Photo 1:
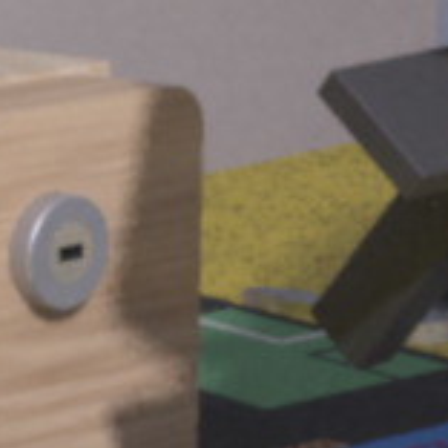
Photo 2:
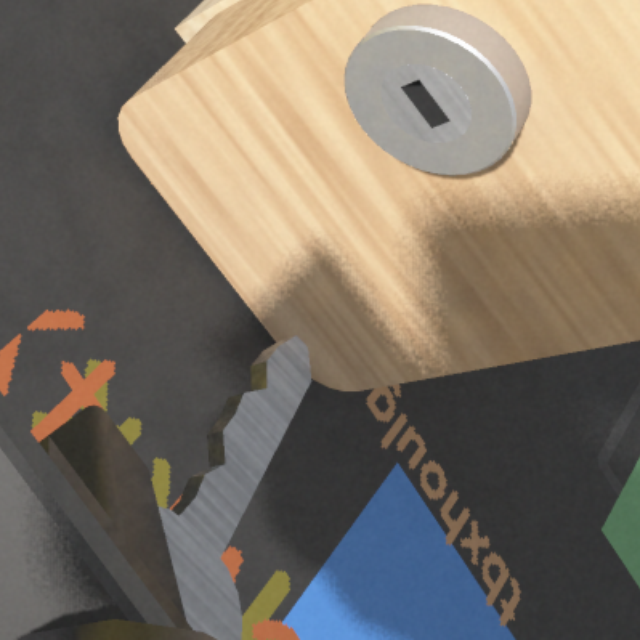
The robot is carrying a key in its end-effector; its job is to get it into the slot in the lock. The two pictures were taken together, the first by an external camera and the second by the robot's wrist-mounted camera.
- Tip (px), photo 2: (294, 343)
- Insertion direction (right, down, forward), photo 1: [-0.59, -0.18, 0.78]
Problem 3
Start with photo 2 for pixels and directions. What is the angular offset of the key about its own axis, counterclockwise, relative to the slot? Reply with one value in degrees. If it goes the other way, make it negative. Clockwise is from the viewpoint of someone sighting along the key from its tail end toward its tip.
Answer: 3
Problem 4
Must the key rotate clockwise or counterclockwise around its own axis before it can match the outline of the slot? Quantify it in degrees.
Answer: Clockwise, 3°
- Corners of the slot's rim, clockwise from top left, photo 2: (400, 87), (419, 79), (450, 121), (431, 128)
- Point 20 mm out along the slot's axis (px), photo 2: (362, 190)
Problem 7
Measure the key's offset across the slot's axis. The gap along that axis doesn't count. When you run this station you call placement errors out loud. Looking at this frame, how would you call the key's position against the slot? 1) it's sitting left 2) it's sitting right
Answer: 2
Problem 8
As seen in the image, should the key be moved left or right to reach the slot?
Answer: Left
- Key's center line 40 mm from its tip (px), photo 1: (426, 321)
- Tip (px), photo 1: (245, 295)
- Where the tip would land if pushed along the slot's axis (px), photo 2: (433, 144)
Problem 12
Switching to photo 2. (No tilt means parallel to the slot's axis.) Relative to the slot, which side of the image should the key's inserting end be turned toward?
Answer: Right
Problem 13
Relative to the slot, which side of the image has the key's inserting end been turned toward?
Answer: Left
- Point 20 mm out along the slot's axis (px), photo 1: (142, 267)
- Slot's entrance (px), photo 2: (425, 103)
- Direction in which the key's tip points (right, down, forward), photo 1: [-0.66, -0.14, 0.74]
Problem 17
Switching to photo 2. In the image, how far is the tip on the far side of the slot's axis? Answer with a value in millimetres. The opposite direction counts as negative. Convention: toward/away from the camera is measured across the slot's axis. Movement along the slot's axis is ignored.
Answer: 5.4
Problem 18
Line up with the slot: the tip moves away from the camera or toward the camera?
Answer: Toward
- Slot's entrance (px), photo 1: (70, 252)
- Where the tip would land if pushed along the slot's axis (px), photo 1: (90, 263)
